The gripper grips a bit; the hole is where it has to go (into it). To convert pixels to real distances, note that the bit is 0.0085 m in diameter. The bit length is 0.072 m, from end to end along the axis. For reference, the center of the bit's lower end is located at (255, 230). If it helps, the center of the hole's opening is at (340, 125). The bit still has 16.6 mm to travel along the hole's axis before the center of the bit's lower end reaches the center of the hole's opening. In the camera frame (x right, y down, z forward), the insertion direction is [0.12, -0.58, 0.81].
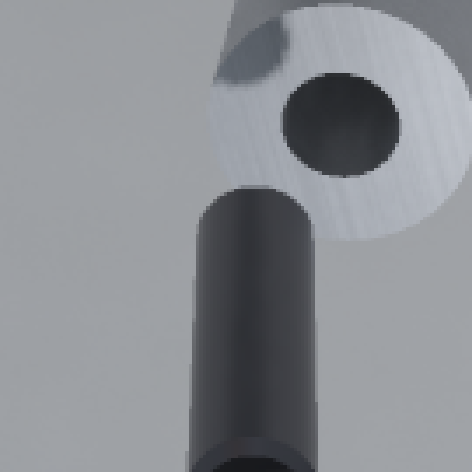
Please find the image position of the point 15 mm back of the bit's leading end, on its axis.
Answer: (254, 345)
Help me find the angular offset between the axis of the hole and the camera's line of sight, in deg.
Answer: 30
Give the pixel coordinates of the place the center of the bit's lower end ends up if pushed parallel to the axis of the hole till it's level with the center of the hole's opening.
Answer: (281, 118)
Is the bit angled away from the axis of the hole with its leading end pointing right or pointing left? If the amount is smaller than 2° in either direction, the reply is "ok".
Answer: Left
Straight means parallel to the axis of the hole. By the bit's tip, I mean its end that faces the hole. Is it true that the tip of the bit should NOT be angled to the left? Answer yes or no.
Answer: yes
